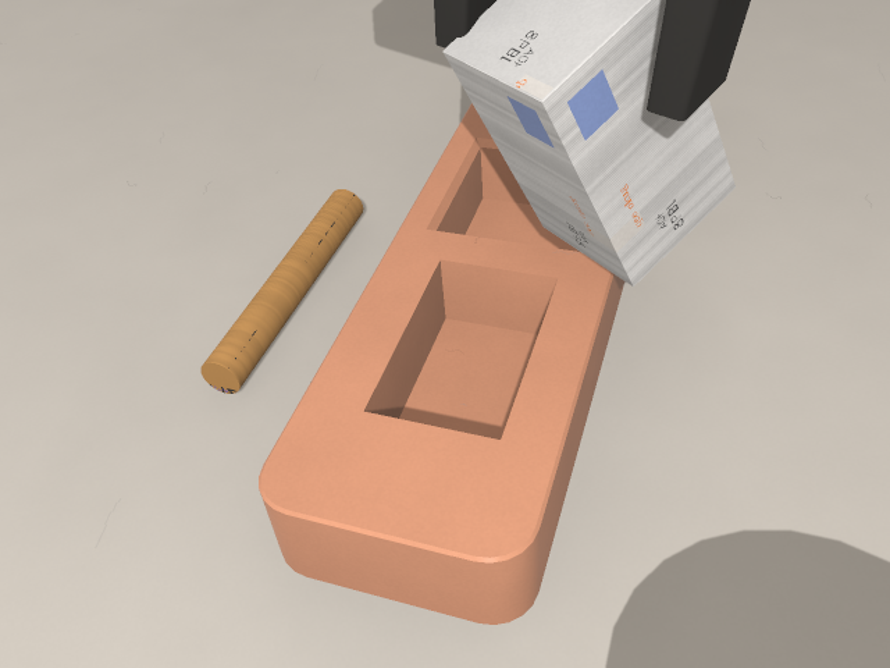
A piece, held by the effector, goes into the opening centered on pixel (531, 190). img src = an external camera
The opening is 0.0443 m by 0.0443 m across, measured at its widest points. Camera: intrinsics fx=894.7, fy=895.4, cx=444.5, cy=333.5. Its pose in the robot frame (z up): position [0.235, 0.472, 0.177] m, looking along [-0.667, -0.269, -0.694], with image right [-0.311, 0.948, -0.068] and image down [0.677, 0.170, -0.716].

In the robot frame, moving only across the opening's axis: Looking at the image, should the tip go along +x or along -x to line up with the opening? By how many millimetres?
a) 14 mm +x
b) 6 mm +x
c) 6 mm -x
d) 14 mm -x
d

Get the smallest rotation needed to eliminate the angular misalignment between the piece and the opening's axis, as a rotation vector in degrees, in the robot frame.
[-18, -15, 0]

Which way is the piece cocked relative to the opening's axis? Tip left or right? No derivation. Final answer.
Right

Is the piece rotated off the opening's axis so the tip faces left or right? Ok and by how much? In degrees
Right, 20.6°

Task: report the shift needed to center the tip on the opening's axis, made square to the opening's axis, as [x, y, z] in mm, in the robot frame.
[-14.0, -31.6, 0.0]

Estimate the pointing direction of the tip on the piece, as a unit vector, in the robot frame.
[-0.26, 0.31, -0.92]

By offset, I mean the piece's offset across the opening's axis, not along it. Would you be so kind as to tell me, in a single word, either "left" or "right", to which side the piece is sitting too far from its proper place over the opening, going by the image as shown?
right

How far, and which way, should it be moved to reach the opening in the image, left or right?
29 mm left

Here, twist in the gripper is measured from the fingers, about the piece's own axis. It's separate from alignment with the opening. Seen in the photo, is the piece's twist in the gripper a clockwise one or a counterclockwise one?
It's a clockwise twist.

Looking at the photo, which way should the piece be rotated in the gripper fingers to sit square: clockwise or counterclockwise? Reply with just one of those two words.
counterclockwise

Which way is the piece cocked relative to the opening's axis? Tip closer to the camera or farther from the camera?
Farther

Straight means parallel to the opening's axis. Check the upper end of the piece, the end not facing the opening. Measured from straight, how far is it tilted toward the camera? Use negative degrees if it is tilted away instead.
12.2°

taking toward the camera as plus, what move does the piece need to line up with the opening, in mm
-19 mm
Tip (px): [635, 209]
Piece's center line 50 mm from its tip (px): [572, 66]
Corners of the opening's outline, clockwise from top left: [480, 141], [621, 158], [592, 248], [435, 225]
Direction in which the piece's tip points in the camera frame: [0.44, 0.53, 0.72]
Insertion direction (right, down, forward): [0.07, 0.72, 0.69]
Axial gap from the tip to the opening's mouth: 9 mm
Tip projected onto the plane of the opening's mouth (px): [632, 235]
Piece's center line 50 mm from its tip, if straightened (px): [653, 27]
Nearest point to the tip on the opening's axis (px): [531, 165]
